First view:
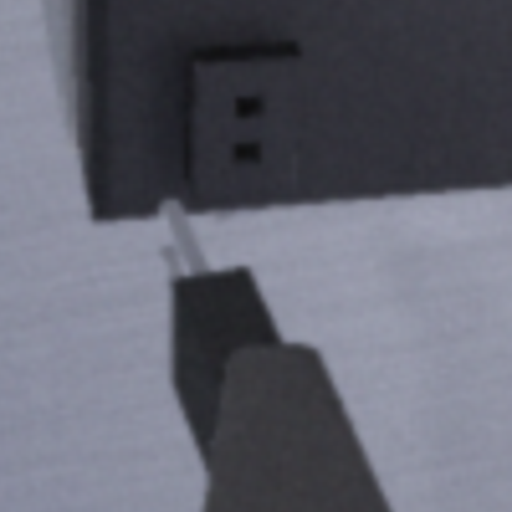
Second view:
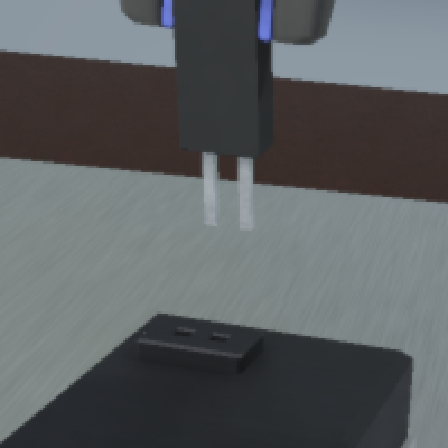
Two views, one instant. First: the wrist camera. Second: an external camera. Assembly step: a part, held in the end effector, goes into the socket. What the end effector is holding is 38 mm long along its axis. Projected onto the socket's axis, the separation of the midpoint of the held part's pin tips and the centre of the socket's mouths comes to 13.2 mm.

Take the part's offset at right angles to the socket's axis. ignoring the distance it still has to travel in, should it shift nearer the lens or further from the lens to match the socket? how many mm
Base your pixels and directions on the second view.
nearer the lens, 8 mm

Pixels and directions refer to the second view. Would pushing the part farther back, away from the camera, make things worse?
Yes

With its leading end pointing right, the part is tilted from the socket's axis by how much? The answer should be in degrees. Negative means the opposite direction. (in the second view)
3

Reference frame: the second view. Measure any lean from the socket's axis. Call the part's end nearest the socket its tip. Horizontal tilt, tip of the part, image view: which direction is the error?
Right

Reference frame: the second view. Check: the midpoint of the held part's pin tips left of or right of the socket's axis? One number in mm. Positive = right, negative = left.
4

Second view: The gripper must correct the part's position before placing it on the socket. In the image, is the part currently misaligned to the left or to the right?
To the right

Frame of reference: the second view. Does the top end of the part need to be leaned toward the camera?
No

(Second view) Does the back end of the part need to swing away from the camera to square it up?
Yes

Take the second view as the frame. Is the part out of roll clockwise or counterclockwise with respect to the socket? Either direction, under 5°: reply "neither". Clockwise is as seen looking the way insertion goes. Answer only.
neither
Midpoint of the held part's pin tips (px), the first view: [168, 230]
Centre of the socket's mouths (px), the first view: [246, 132]
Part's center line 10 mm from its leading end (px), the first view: [202, 309]
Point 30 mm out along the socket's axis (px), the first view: [312, 364]
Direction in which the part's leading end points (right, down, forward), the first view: [-0.25, -0.64, 0.73]
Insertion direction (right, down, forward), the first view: [-0.12, -0.65, 0.75]
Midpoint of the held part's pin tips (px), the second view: [229, 225]
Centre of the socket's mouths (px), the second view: [200, 334]
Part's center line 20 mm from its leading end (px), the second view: [225, 86]
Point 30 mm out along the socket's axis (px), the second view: [205, 118]
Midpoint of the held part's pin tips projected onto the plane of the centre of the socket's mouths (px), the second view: [227, 314]
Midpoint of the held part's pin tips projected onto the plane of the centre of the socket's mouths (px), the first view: [147, 135]

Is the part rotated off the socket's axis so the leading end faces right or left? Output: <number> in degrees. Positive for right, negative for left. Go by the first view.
-7
